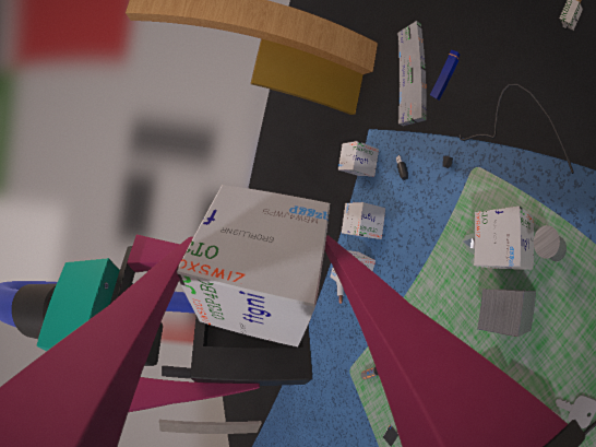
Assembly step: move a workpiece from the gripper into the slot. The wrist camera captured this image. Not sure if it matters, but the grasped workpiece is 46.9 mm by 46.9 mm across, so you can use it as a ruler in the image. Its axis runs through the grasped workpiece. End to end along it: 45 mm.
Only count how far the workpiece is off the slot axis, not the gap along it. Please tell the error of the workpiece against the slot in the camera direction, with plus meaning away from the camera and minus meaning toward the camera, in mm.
-5.3 mm
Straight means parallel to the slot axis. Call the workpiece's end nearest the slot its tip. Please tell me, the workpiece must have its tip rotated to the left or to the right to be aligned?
To the left.
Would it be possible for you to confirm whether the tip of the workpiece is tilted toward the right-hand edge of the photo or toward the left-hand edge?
It is tilted toward the right-hand edge.
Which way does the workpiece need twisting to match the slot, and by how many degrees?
Counterclockwise, 15°
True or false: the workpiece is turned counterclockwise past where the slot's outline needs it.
False
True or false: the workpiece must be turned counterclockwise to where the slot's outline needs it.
True
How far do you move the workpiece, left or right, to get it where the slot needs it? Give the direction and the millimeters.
3.2 mm left
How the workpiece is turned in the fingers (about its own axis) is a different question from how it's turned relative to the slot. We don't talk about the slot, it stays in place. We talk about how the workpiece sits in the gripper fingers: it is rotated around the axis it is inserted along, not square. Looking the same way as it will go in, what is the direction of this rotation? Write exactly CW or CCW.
CW
